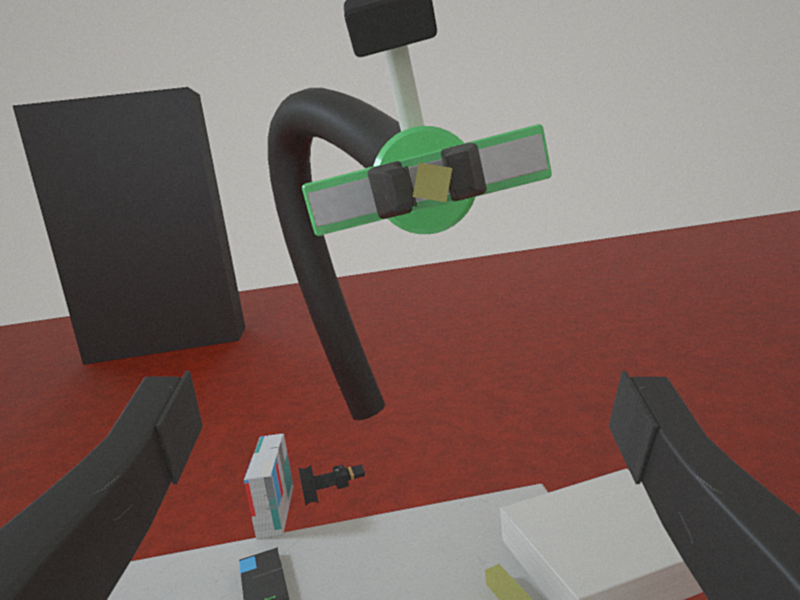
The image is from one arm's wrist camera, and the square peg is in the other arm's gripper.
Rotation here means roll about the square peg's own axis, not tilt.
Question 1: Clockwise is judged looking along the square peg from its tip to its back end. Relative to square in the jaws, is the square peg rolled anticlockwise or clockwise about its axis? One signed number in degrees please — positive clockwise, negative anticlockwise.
23

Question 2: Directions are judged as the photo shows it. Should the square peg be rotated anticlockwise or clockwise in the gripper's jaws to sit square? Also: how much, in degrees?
23° anticlockwise

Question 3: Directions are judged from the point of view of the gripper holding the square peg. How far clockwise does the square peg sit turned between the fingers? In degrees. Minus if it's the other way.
-23
